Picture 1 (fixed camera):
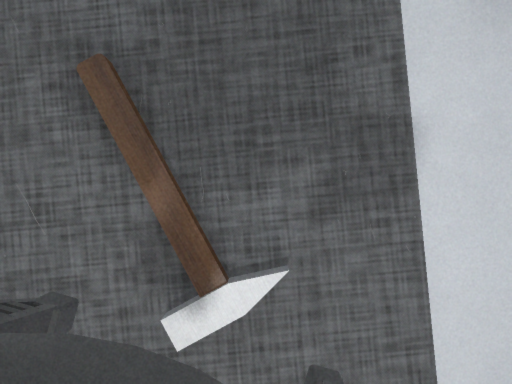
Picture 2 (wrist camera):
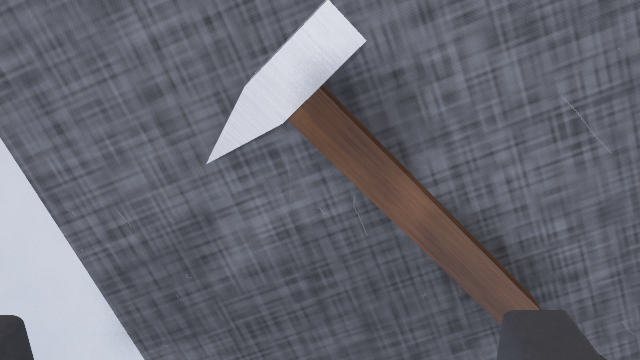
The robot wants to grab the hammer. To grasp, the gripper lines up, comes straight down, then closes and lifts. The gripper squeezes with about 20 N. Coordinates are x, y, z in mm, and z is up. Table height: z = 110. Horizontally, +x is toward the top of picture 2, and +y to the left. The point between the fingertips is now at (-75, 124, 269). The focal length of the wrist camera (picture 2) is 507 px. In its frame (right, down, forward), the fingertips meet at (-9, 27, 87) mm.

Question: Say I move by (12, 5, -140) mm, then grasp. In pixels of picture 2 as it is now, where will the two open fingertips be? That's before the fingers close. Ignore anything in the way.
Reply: (190, 98) and (381, 95)

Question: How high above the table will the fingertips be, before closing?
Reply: 18 mm

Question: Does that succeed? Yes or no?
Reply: Yes
